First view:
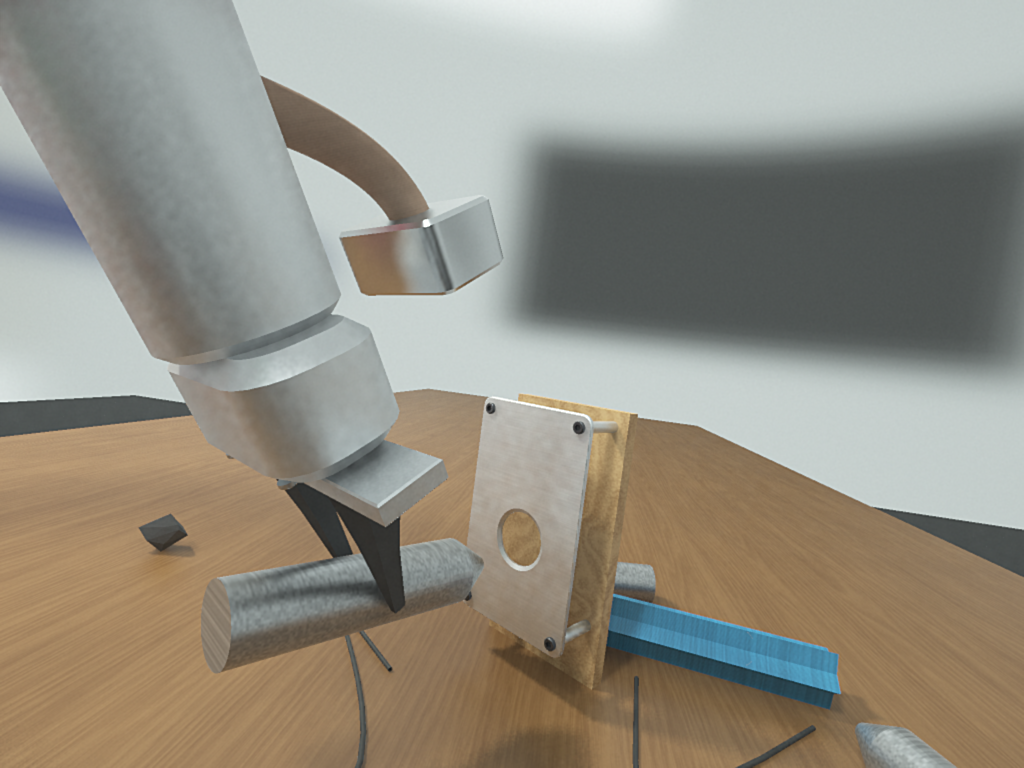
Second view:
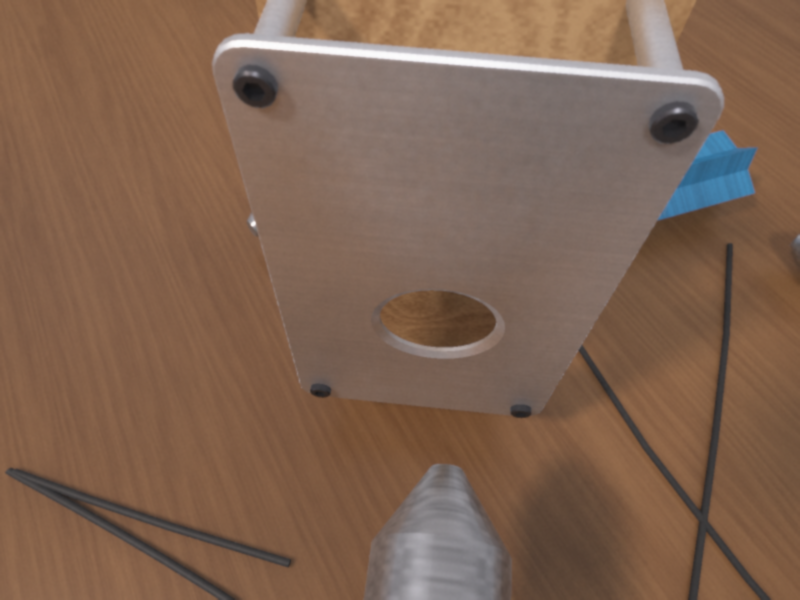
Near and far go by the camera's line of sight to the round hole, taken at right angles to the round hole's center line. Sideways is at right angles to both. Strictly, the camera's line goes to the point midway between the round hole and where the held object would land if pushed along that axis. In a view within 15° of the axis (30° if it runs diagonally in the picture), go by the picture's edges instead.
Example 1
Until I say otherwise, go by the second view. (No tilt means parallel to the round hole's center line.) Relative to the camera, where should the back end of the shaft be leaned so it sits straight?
Away from the camera
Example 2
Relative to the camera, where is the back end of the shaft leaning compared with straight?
Toward the camera
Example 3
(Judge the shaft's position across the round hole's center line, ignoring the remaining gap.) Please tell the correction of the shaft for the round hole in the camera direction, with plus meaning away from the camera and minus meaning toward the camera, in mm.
-4.2 mm
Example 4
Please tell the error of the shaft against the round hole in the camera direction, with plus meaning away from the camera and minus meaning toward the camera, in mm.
+4.2 mm
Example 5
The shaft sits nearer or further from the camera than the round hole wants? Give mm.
Further, 4.2 mm.
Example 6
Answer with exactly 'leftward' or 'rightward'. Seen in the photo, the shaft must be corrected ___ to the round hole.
leftward
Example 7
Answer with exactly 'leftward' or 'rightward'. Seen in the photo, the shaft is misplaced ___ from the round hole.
rightward
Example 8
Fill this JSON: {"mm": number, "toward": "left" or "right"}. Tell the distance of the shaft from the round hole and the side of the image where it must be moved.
{"mm": 3.5, "toward": "left"}
